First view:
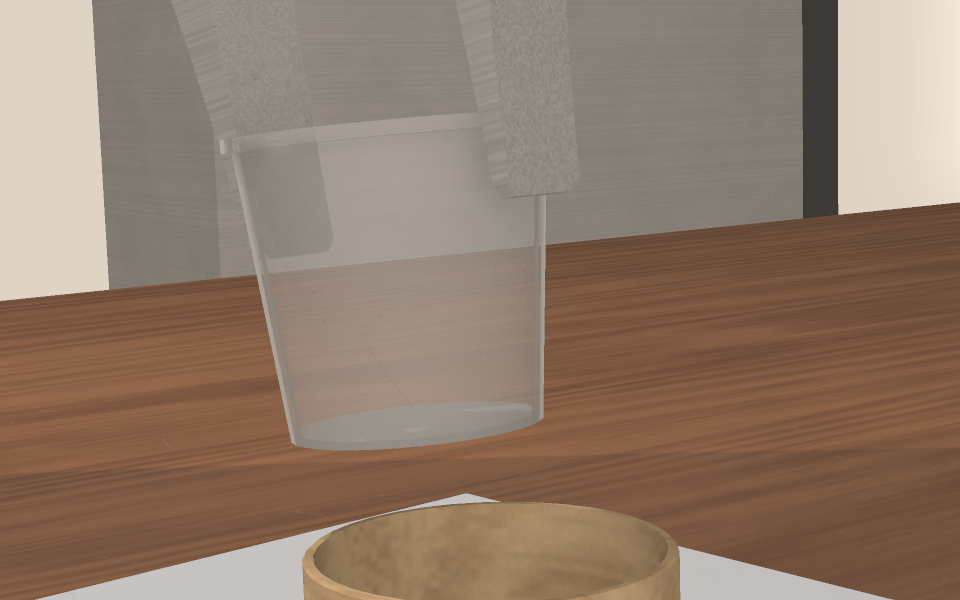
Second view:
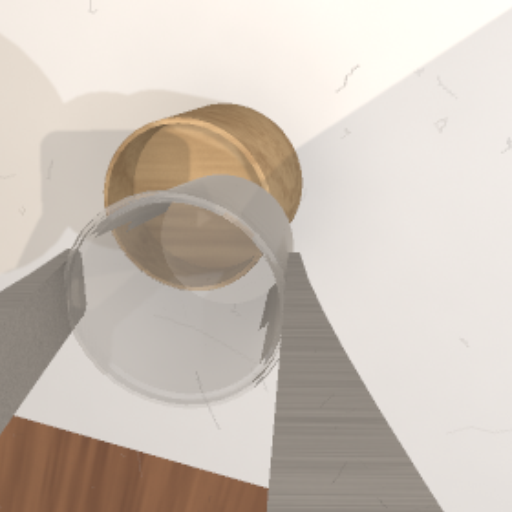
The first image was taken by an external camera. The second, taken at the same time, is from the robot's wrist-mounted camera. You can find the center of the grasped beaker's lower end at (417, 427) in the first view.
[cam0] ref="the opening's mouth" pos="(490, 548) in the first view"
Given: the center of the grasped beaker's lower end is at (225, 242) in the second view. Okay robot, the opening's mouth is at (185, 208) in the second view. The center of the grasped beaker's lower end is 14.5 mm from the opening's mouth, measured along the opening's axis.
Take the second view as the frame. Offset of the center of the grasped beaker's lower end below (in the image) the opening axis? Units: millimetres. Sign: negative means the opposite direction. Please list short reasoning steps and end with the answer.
Leading end at (225, 242), opening at (185, 208)
Gap along the axis ≈ 14.5 mm
Pushed straight in, it lands at (241, 227)
Its miss has a component of 16.3 px down in the image
Scale that way ≈ 3.33 px/mm
Offset = 16.3 / 3.33 = 4.9 mm
=> 4.9
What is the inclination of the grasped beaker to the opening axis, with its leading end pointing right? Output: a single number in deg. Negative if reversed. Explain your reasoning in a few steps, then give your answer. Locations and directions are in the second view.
Leading end at (225, 242)
30 mm back along its center line: (193, 282)
If it were straight, that would be at (182, 280)
The difference has a component of 10.8 px right
At about 4.15 px/mm, that's 10.8 / 4.15 = 2.6 mm
Its tail end leans asin(2.6 / 30) = 5° that way, so its leading end points left
=> -5
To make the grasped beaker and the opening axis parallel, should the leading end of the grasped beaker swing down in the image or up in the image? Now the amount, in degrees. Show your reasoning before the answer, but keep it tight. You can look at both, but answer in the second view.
Leading end at (225, 242)
30 mm back along its center line: (193, 282)
If it were straight, that would be at (182, 280)
The difference has a component of 1.1 px down in the image
At about 4.12 px/mm, that's 1.1 / 4.12 = 0.3 mm
Its tail end leans asin(0.3 / 30) = 1° that way, so its leading end points up in the image
=> 1 degree down
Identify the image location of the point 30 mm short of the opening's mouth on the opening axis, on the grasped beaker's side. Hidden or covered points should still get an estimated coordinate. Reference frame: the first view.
(484, 335)
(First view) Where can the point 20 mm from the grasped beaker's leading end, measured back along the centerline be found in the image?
(404, 291)
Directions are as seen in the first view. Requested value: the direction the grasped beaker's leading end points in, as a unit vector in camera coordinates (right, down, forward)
[0.09, 0.99, 0.07]
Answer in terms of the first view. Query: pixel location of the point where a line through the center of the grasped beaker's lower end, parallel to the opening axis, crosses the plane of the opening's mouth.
(420, 523)
